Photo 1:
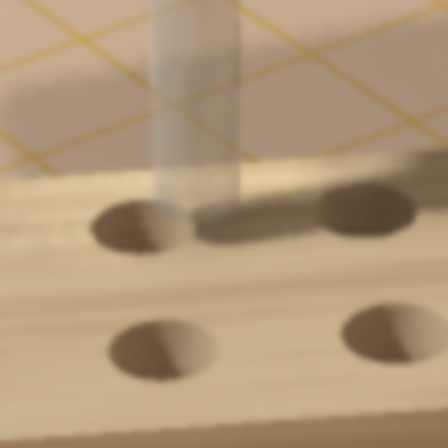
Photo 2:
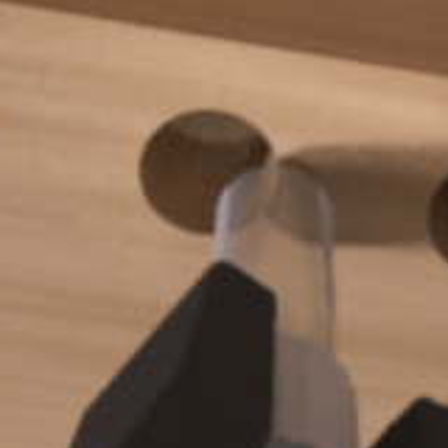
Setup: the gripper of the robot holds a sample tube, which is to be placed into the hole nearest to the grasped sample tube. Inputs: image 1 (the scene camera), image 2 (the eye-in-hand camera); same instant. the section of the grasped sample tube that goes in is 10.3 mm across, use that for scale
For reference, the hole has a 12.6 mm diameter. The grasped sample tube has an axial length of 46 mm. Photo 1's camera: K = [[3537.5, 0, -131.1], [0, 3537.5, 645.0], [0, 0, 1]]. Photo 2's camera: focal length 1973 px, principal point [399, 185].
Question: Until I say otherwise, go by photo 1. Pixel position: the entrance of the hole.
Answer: [142, 227]
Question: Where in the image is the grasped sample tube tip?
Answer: [195, 202]
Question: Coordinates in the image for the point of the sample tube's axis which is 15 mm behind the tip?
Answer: [195, 91]
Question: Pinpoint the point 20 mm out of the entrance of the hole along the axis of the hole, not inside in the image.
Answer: [139, 80]
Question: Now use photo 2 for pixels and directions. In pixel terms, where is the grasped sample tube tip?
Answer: [274, 212]
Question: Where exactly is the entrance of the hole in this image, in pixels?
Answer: [208, 173]
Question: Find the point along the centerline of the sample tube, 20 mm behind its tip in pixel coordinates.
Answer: [272, 324]
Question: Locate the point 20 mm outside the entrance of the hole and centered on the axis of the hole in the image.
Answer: [196, 278]
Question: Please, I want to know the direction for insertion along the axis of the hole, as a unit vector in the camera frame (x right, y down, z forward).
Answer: [-0.04, -0.43, 0.90]
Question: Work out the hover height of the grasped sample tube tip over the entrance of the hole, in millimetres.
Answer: 4 mm
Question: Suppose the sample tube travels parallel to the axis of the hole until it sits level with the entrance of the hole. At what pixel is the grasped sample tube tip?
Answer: [275, 195]
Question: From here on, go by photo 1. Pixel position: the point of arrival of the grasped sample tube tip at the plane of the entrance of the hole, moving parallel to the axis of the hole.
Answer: [196, 228]
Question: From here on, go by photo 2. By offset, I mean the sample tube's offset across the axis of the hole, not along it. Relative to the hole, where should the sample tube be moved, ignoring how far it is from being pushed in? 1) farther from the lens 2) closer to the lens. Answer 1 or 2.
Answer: 2
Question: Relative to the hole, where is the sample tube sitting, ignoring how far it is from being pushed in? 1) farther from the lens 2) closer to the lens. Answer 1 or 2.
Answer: 1
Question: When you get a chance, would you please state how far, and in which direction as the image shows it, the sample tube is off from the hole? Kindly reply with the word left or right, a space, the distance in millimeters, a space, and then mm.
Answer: right 6 mm
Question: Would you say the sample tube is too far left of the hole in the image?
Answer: No
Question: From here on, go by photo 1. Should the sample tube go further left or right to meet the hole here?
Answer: left
